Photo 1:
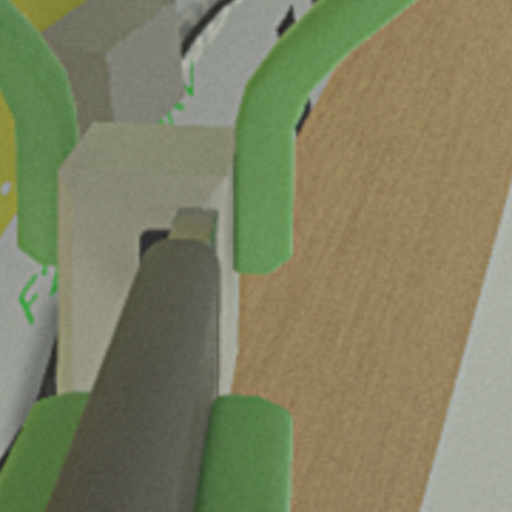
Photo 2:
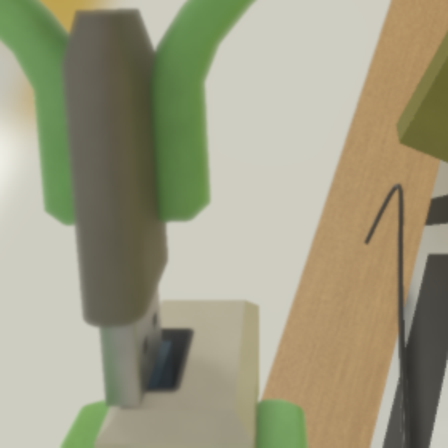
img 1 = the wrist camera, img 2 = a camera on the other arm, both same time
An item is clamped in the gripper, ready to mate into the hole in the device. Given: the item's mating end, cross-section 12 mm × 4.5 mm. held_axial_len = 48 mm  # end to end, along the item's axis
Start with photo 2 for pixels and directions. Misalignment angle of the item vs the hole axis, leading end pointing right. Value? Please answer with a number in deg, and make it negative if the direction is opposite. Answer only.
3
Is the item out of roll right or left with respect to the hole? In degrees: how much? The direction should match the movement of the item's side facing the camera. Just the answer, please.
0°
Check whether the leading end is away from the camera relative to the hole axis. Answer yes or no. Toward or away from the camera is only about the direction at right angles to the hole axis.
No
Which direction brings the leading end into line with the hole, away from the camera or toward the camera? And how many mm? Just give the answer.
Away, 2.6 mm
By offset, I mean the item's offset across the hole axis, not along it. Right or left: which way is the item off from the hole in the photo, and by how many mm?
Left, 4.0 mm
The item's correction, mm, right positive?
4.0 mm
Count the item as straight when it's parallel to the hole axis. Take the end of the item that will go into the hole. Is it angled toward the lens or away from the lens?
Away from the lens
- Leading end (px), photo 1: (196, 262)
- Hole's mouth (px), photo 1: (167, 291)
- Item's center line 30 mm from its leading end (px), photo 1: (143, 468)
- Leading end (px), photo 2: (136, 372)
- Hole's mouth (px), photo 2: (165, 357)
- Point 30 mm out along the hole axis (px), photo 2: (162, 148)
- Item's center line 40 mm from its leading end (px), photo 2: (114, 77)
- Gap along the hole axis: 0.4 mm
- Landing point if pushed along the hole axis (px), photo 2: (136, 374)
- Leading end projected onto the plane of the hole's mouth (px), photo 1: (197, 260)
